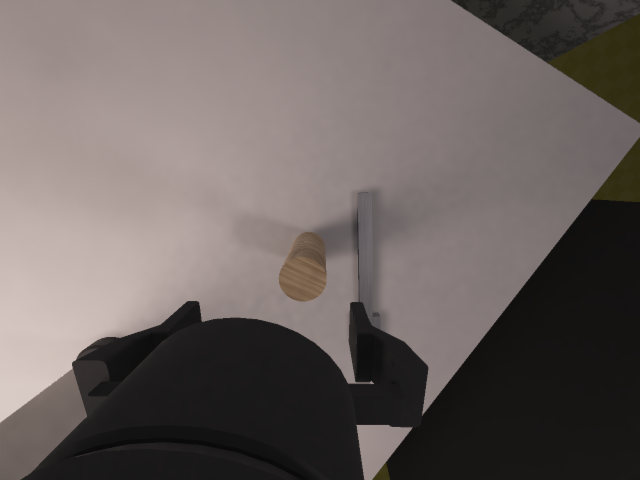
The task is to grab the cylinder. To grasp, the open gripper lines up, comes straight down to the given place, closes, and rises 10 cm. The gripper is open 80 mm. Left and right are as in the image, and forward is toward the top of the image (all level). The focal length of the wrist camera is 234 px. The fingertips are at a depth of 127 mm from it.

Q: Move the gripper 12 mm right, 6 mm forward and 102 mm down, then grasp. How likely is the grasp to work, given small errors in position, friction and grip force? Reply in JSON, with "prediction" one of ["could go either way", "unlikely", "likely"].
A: {"prediction": "likely"}

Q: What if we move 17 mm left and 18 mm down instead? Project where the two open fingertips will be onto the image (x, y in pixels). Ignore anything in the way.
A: [189, 304] and [318, 305]

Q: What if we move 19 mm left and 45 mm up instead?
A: [85, 394] and [308, 397]
